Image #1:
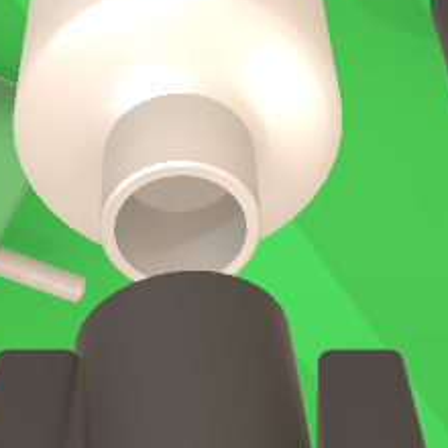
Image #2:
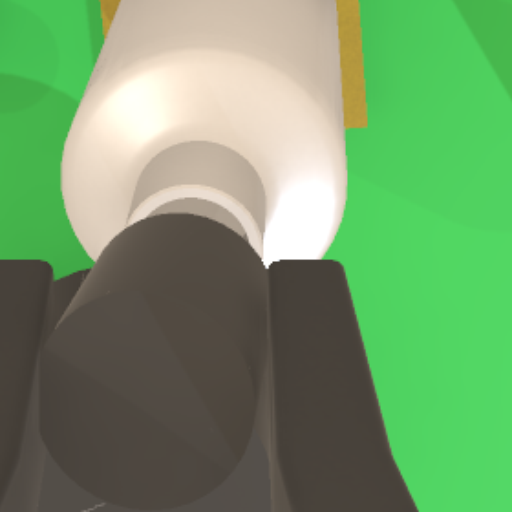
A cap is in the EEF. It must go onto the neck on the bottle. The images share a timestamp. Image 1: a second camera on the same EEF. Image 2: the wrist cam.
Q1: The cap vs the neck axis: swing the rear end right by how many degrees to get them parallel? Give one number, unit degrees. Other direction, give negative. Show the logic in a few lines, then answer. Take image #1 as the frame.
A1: Leading end at (182, 344)
10 mm back along its center line: (192, 431)
If it were straight, that would be at (184, 420)
The difference has a component of 7.9 px right
At about 11.12 px/mm, that's 7.9 / 11.12 = 0.7 mm
Its rear end leans asin(0.7 / 10) = 4° that way, so its leading end points left
=> -4

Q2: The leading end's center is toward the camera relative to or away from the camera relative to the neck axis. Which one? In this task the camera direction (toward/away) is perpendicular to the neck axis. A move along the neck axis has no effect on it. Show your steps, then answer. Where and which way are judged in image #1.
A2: Image #1: leading end at (182, 344), neck at (180, 230)
Image #2: leading end at (181, 306), neck at (192, 251)
Let g be the gap along the axis, d the offset away from image #1's camera, and s the offset to the right in image #1
s ≈ 0.0 mm
In image #1 it looks 10.7 mm out along the axis: 0.6 g + 0.8 d = 10.7
In image #2 it looks 5.8 mm out along the axis: 0.46 g - 0.88 d + 0.13 s = 5.8
Solving: g = 15.7 mm, d = 1.6 mm
=> away

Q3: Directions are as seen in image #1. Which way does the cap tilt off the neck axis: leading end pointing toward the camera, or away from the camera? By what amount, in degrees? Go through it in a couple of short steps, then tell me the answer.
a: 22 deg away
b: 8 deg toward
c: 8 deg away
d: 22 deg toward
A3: If it were straight, the cap would be seen about 41° from end-on
It's seen about 49° from end-on
Its rear end leans 49 - 41 = 8° away from the camera, so its leading end points toward the camera
=> b

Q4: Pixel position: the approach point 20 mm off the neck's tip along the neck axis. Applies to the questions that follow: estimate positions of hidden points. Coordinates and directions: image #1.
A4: (183, 363)

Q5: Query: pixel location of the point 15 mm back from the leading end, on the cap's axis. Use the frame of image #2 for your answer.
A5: (158, 363)

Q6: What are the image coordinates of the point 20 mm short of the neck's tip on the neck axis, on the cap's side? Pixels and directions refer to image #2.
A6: (177, 342)

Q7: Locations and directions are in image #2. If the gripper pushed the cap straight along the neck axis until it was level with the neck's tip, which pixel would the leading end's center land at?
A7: (192, 238)

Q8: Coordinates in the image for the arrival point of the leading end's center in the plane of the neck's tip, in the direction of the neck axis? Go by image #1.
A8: (180, 243)

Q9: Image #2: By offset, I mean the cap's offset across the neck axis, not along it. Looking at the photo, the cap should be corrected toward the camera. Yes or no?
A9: No

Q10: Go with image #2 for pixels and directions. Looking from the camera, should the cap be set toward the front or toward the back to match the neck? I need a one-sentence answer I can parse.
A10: It should be set toward the back.
